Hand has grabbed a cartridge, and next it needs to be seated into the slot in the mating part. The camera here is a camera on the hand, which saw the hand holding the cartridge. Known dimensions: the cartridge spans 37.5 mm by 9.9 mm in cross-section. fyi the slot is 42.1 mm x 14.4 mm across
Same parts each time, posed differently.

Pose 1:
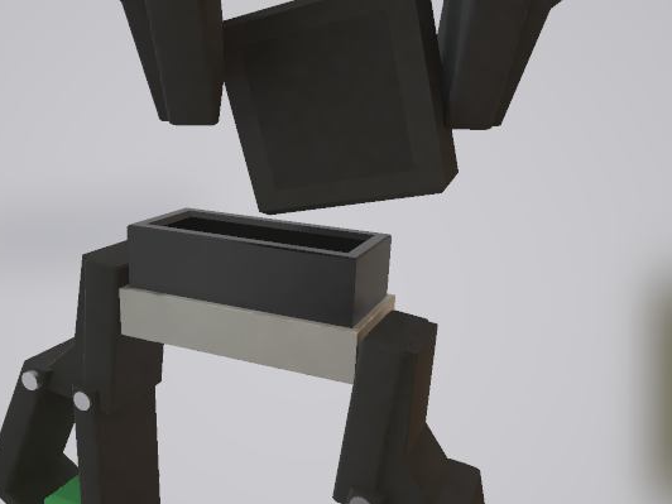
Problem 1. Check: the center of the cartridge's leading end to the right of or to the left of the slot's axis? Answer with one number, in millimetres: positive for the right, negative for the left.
19
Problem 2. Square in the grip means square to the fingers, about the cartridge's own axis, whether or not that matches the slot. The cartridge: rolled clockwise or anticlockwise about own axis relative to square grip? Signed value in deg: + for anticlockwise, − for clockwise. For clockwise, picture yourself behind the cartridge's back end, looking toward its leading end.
-24.1
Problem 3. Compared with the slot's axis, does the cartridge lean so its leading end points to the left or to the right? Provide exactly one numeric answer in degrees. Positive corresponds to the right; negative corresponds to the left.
15.7
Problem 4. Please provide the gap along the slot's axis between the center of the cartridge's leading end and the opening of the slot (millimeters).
8 mm

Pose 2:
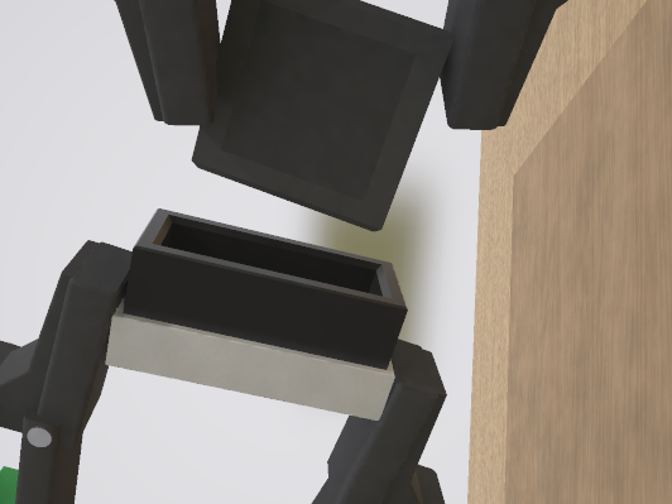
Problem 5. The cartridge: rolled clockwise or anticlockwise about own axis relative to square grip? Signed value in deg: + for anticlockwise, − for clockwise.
-10.7
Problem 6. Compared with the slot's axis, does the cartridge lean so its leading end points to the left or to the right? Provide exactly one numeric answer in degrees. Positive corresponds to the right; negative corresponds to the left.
-3.4
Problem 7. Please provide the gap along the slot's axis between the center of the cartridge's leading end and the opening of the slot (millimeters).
10 mm

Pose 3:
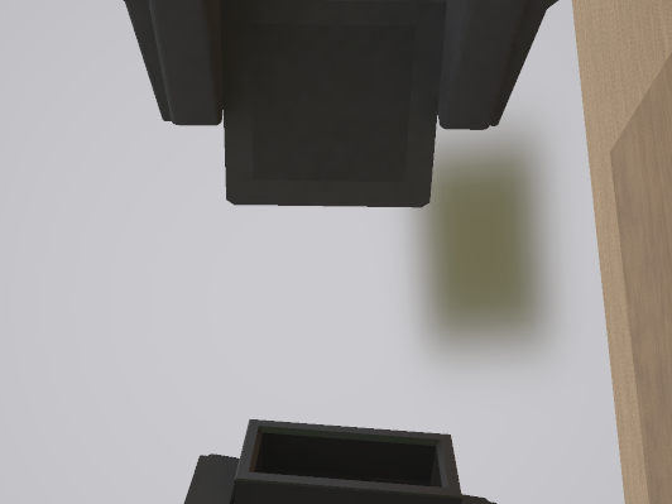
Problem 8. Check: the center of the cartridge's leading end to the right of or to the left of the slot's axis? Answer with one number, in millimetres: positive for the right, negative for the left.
-8
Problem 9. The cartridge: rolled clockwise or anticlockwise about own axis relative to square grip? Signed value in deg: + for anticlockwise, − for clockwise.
0.0
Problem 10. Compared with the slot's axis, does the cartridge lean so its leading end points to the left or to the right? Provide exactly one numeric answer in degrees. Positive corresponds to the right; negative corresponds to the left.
1.7
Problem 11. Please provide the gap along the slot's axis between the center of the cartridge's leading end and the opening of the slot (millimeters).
61 mm

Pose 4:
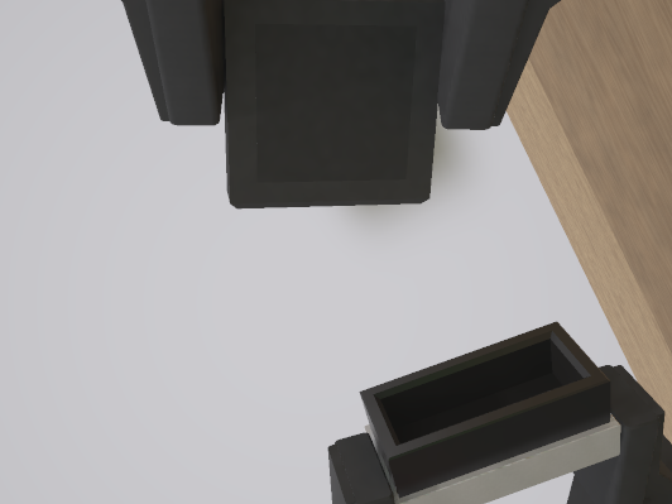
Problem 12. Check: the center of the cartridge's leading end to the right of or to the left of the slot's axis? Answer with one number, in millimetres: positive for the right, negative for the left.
-22
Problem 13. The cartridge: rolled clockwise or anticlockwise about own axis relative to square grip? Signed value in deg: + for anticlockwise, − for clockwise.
9.5
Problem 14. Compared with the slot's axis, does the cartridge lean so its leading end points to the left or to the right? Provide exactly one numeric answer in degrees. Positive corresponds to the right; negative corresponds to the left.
-15.6
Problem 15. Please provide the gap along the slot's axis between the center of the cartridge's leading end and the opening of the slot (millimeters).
50 mm

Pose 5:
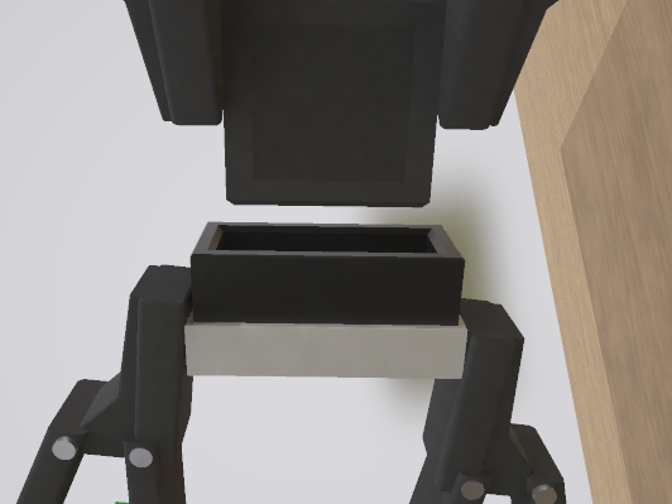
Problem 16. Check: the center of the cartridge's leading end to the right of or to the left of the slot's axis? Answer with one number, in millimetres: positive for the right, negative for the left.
0
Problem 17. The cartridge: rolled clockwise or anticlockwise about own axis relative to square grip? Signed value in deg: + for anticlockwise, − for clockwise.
0.0
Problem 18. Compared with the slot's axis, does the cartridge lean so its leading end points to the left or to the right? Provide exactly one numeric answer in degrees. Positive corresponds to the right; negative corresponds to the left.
0.0
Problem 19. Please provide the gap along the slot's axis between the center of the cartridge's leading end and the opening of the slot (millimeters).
7 mm

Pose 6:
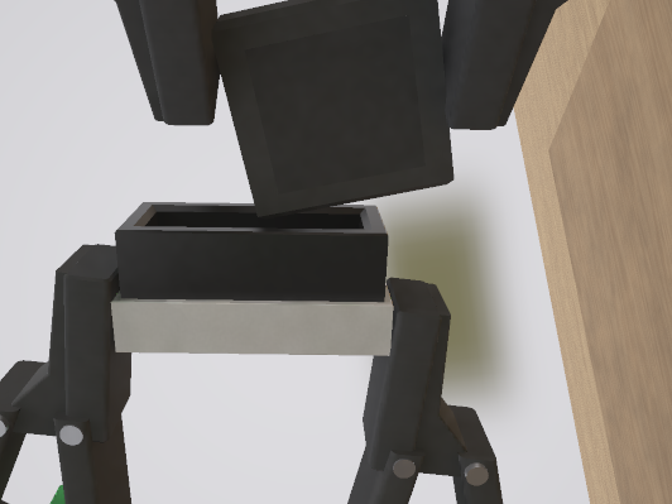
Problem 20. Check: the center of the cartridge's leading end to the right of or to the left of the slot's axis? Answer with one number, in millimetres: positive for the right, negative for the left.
19
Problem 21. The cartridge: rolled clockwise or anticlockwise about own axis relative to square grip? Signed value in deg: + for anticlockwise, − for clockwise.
1.0
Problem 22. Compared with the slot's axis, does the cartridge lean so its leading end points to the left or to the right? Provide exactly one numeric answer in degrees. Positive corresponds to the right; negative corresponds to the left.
12.1
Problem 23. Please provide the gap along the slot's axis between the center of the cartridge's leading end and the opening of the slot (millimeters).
4 mm
